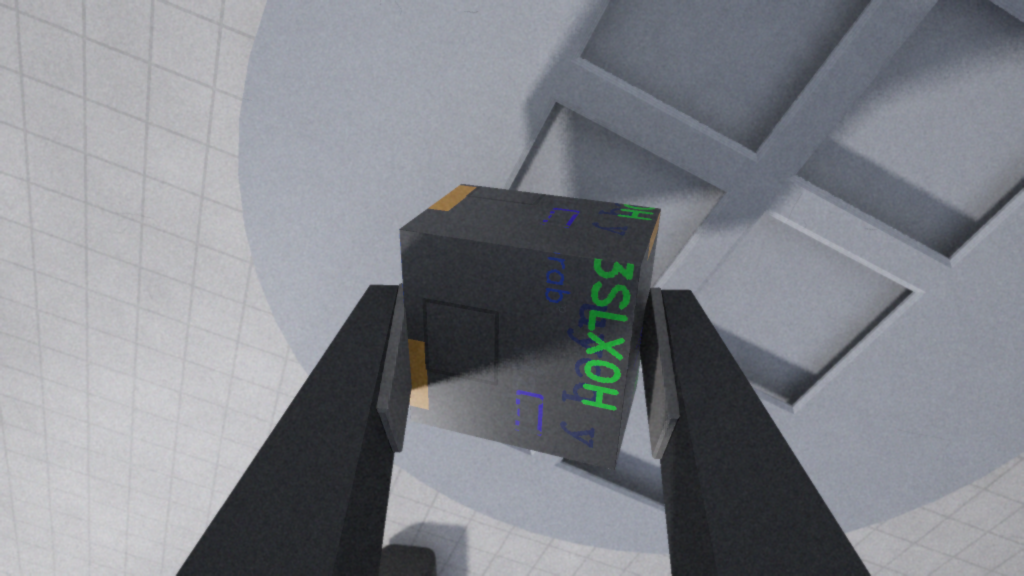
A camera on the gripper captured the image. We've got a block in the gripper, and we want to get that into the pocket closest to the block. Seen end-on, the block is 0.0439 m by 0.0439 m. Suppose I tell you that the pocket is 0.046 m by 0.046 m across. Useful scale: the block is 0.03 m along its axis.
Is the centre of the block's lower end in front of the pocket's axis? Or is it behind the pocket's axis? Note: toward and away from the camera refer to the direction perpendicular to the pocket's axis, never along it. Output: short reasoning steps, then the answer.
Leading end at (551, 287), pocket at (593, 227)
Gap along the axis ≈ 20.1 mm
Pushed straight in, it lands at (555, 244)
Its miss has a component of 18.8 px away from the viewer
Scale that way ≈ 3.5 px/mm
Offset = 18.8 / 3.5 = 5.4 mm
Answer: behind
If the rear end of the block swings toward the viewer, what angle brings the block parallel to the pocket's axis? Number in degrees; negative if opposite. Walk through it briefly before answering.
Leading end at (551, 287)
20 mm back along its center line: (526, 328)
If it were straight, that would be at (546, 340)
The difference has a component of 9.0 px toward the viewer
At about 3.95 px/mm, that's 9.0 / 3.95 = 2.3 mm
Its rear end leans asin(2.3 / 20) = 7° that way, so its leading end points away from the viewer
Answer: -7
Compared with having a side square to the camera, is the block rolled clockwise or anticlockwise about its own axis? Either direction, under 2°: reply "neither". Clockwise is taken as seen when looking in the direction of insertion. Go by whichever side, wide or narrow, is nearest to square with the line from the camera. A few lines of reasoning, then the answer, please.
Across its leading end, its midline runs from (462, 272) to (648, 303)
Square to the camera, that would run from (470, 237) to (634, 338)
So it's rolled about 25° anticlockwise
Answer: anticlockwise
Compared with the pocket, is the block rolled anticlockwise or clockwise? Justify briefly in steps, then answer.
Across its leading end, its midline runs from (462, 272) to (648, 303)
Matched to the pocket, that would run from (471, 236) to (633, 339)
So it's rolled about 26° anticlockwise
Answer: anticlockwise
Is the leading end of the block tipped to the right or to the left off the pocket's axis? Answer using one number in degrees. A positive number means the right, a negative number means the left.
12
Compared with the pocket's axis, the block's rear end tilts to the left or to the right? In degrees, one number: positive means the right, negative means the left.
-12
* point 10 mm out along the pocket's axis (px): (593, 246)
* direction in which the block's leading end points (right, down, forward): [0.31, -0.42, 0.85]
